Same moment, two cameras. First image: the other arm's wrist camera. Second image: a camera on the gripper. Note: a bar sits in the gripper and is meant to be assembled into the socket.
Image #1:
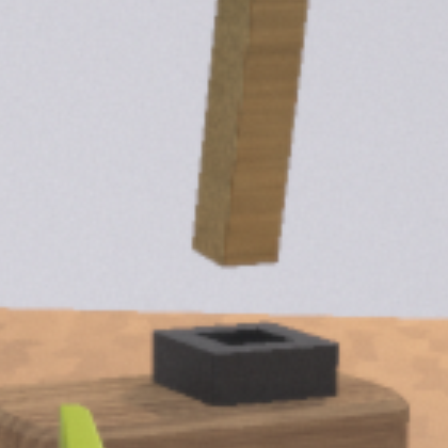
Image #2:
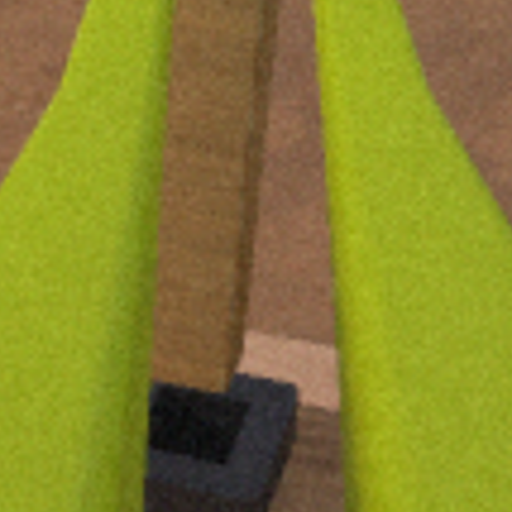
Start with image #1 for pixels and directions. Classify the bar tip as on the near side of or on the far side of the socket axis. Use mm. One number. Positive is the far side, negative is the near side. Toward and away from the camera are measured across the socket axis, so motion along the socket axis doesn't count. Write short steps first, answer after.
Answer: Image #1: tip at (234, 255), socket at (244, 337)
Image #2: tip at (192, 363), socket at (193, 423)
Let g be the gap along the axis, d the offset away from image #1's camera, and s the offset to the right in image #1
s ≈ -1.9 mm
In image #1 it looks 12.4 mm out along the axis: 0.98 g + 0.17 d = 12.4
In image #2 it looks -0.2 mm across the axis (right is positive): -0.71 d - 0.7 s = -0.2
Solving: g = 12.3 mm, d = 2.2 mm
So: 2.2
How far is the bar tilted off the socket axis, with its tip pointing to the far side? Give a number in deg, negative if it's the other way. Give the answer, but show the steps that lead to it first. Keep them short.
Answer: If it were straight, the bar would be seen about 82° from end-on
It's seen about 73° from end-on
Its rear end leans 82 - 73 = 9° to the near side, so its tip points to the far side
So: 9
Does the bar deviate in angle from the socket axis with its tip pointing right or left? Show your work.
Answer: Tip at (234, 255)
30 mm back along its center line: (255, 60)
If it were straight, that would be at (239, 55)
The difference has a component of 16.2 px right
At about 6.81 px/mm, that's 16.2 / 6.81 = 2.4 mm
Its rear end leans asin(2.4 / 30) = 5° that way, so its tip points left
So: left
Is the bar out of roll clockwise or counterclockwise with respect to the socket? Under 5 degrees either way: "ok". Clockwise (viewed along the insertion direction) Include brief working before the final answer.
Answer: Across its tip, its midline runs from (205, 257) to (262, 253)
Matched to the socket, that would run from (205, 257) to (263, 253)
So it's rolled about 2° counterclockwise
So: ok
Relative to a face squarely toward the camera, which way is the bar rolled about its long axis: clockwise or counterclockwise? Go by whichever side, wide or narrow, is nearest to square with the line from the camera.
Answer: counterclockwise
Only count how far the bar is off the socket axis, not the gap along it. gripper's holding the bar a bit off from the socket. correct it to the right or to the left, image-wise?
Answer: to the right
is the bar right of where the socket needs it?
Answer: no
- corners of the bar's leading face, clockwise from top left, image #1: (189, 248), (245, 243), (279, 262), (222, 267)
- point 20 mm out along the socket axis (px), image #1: (248, 206)
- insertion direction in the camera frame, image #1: [0.00, 0.98, 0.22]
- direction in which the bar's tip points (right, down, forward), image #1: [-0.06, 0.92, 0.38]
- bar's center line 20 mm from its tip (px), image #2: (206, 211)
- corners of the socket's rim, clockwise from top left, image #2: (161, 383), (251, 402), (226, 465), (132, 444)
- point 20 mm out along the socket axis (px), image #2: (195, 297)
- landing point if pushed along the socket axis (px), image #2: (191, 439)
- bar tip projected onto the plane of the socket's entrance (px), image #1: (232, 334)
